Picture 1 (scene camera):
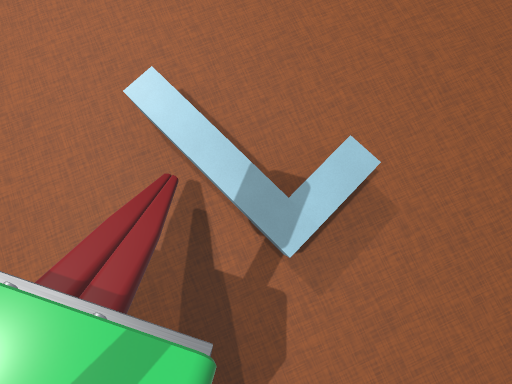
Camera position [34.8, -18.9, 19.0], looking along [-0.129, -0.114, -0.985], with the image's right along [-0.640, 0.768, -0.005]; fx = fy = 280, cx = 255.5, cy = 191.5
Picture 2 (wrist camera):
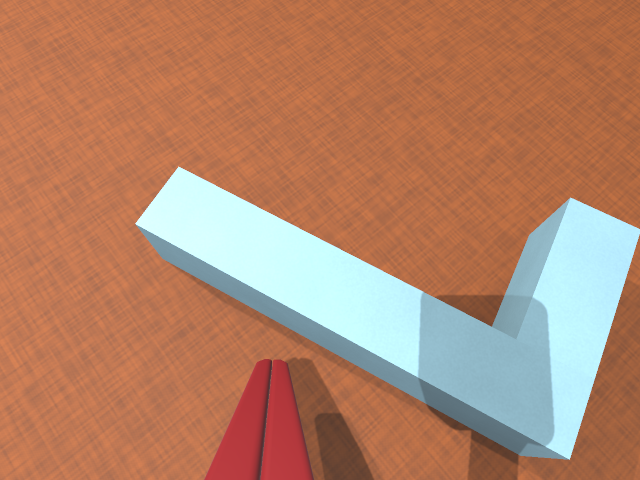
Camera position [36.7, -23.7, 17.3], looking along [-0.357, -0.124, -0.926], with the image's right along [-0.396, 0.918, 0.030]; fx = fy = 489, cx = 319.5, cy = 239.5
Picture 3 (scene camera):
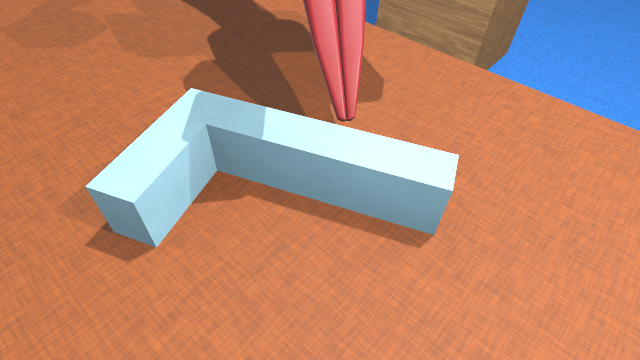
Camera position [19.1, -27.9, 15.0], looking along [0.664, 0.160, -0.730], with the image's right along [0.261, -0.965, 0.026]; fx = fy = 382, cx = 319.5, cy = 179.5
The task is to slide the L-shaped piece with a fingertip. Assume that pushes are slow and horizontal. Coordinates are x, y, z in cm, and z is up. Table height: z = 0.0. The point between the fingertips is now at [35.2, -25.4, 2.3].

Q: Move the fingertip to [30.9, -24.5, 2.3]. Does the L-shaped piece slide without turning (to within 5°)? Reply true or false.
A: false
